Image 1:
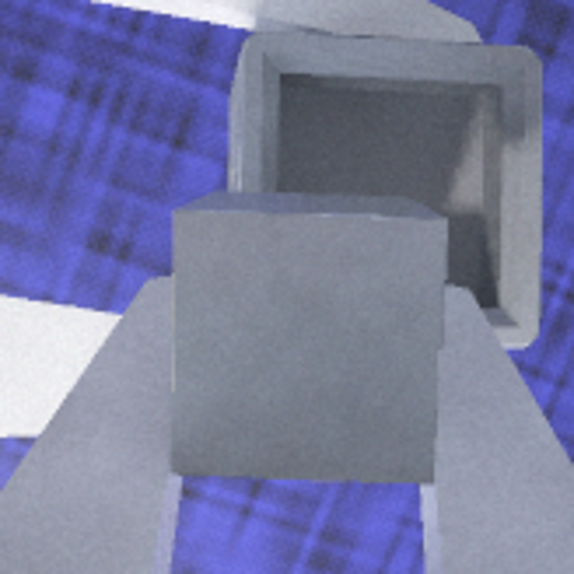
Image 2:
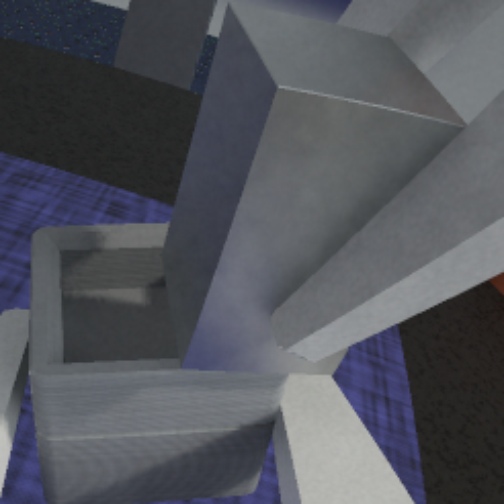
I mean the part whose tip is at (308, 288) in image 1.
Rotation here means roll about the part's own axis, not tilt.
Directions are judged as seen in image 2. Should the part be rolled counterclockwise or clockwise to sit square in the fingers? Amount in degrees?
0.0°
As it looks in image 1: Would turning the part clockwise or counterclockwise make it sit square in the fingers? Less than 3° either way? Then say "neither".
neither
